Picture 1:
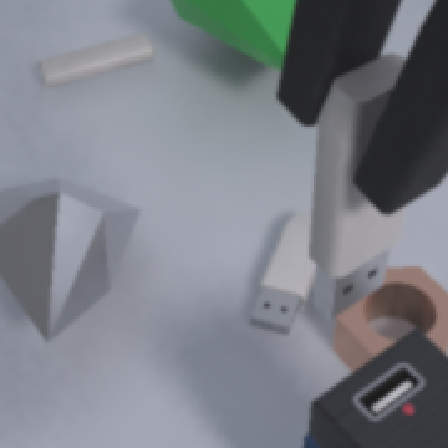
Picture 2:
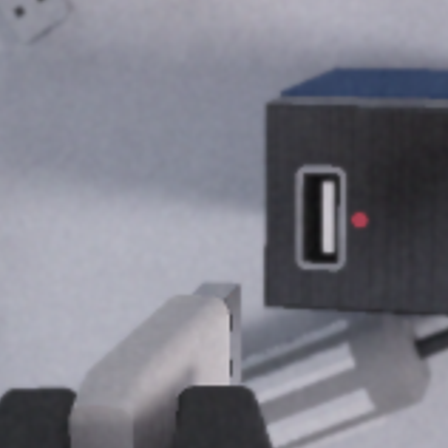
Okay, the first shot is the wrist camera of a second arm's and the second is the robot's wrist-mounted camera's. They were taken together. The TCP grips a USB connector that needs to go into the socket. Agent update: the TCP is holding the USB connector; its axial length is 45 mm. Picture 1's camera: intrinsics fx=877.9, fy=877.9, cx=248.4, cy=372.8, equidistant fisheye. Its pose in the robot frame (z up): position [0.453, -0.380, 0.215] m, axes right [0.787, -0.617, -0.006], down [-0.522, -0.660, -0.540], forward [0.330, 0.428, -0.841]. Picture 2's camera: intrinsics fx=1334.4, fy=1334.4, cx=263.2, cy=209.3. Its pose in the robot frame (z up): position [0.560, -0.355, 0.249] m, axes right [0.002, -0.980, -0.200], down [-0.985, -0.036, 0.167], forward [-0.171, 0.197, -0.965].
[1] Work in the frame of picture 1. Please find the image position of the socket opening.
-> [389, 391]

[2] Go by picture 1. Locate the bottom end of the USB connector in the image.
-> [348, 294]

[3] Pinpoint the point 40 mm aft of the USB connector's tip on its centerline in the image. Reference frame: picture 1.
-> [373, 107]

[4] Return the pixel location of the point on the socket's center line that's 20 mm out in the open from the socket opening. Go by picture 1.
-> [404, 331]

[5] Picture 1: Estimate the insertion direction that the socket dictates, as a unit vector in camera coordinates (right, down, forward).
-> [0.01, 0.54, 0.84]

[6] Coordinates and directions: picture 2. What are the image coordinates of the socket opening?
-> [320, 218]

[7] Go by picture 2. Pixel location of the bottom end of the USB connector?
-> [222, 331]

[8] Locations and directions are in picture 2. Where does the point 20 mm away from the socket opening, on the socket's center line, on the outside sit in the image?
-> [294, 246]

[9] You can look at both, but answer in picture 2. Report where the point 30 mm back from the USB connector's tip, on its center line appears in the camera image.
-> [151, 413]

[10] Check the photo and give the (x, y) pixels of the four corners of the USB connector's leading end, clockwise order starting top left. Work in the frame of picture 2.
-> [203, 280], [241, 282], [241, 382], [204, 380]

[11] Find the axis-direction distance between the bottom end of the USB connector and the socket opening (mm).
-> 30.4 mm

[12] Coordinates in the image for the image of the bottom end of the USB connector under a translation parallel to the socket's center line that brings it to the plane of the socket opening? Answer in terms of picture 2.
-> [272, 276]

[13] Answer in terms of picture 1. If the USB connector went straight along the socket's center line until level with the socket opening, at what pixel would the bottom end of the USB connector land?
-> [334, 391]

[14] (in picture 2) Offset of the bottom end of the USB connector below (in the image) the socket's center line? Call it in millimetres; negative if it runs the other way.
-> 8.4

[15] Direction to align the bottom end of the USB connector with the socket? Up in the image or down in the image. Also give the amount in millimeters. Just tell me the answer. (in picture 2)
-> up, 8.4 mm

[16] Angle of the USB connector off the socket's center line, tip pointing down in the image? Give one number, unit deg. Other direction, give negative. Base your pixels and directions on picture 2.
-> 0
